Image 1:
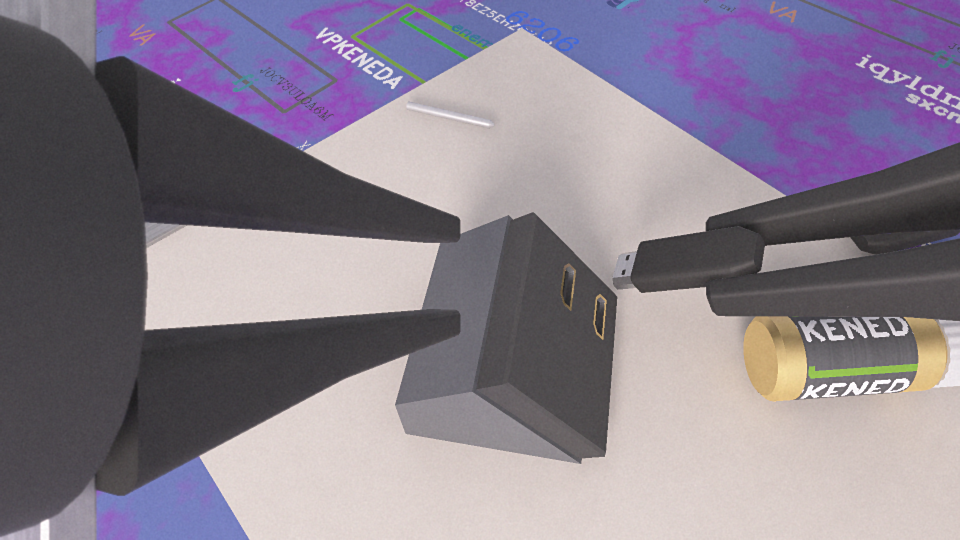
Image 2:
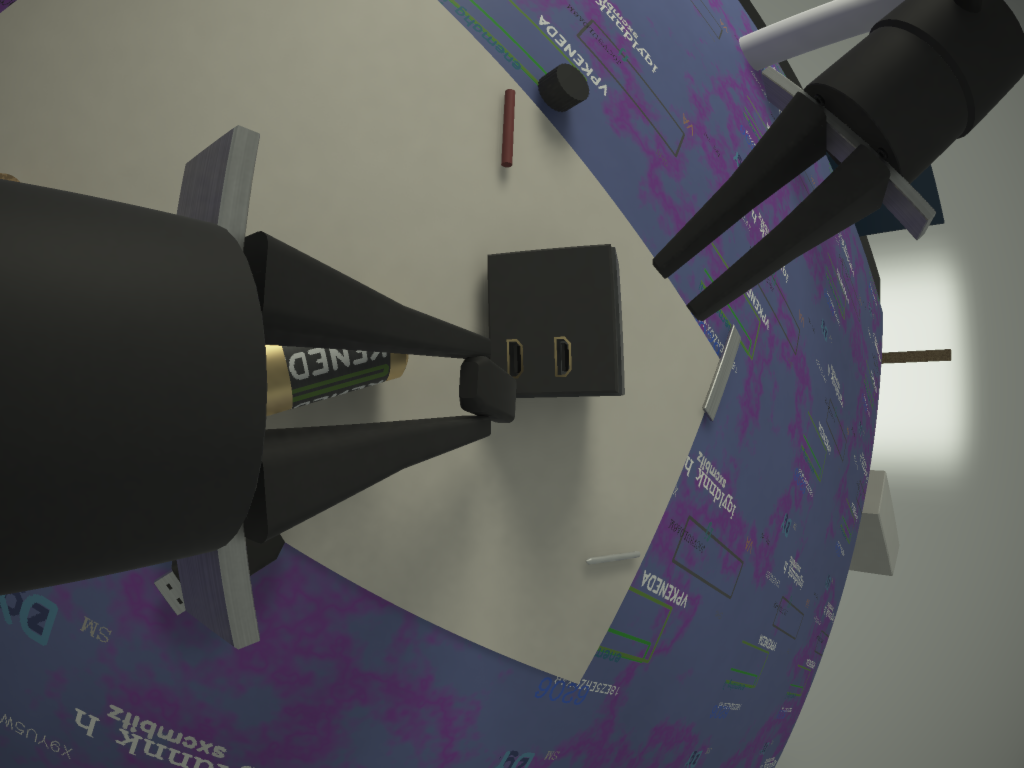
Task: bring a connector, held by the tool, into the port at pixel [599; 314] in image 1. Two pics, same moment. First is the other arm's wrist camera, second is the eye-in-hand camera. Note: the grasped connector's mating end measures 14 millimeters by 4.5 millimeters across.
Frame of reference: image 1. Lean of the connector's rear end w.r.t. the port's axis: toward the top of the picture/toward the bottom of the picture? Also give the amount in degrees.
8° down
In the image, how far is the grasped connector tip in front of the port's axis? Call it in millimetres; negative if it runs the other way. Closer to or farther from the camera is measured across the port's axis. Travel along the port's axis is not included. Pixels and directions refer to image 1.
-12.1
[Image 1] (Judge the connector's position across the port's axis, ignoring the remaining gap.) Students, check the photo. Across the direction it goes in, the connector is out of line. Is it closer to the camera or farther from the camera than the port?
Farther
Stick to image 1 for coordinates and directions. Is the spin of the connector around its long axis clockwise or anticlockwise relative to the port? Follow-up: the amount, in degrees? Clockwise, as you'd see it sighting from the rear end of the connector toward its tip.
2° clockwise
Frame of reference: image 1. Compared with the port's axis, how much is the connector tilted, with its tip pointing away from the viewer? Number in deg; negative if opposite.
7
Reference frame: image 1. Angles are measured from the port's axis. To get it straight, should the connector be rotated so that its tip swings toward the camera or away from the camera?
Toward the camera
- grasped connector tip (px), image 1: [618, 269]
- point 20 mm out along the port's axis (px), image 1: [653, 302]
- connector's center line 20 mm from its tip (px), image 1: [670, 263]
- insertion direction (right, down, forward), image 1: [-0.75, 0.24, 0.61]
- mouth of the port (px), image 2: [515, 358]
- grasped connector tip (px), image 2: [510, 403]
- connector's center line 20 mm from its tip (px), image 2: [496, 395]
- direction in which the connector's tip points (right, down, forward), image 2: [0.27, 0.18, 0.95]
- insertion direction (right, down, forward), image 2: [0.28, 0.00, 0.96]
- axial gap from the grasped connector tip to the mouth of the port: 5.4 mm
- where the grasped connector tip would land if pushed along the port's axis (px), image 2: [513, 402]
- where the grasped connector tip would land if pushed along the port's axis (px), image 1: [604, 273]
